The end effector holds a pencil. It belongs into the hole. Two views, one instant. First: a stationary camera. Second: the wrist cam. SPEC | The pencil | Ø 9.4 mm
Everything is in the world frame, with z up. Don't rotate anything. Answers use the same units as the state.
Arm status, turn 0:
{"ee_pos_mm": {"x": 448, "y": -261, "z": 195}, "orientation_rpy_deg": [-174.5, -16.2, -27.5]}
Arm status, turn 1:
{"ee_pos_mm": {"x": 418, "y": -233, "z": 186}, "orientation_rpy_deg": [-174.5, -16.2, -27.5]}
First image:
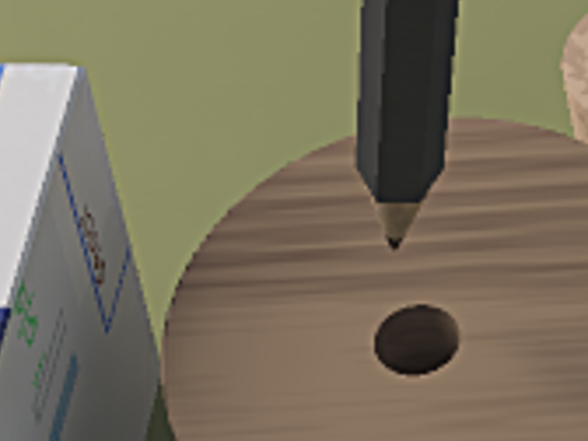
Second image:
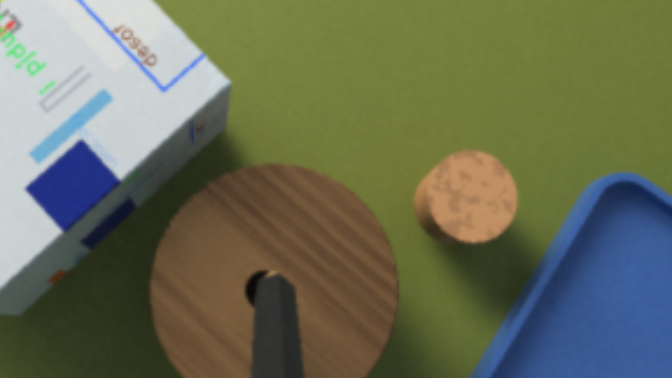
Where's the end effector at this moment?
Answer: {"x": 418, "y": -233, "z": 186}
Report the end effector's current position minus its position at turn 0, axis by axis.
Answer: {"x": -30, "y": 28, "z": -9}
